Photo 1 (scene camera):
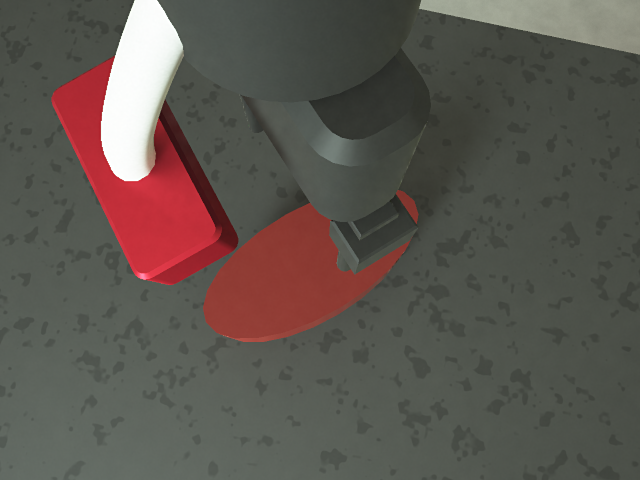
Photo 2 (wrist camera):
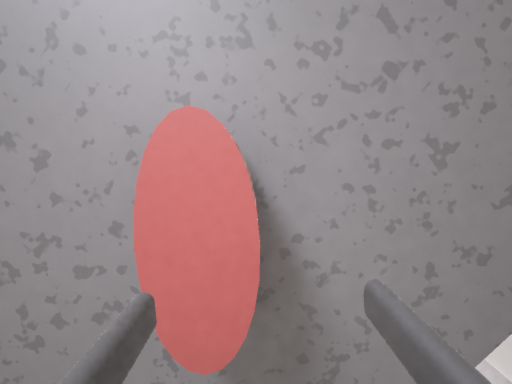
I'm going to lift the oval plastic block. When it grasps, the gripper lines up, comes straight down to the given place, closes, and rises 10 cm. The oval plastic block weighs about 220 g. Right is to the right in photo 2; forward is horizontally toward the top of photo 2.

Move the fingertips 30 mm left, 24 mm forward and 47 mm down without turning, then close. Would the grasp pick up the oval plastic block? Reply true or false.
true

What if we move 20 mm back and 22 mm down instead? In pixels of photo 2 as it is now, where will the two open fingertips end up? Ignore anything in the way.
(176, 322) and (342, 313)

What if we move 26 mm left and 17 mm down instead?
(111, 288) and (288, 278)
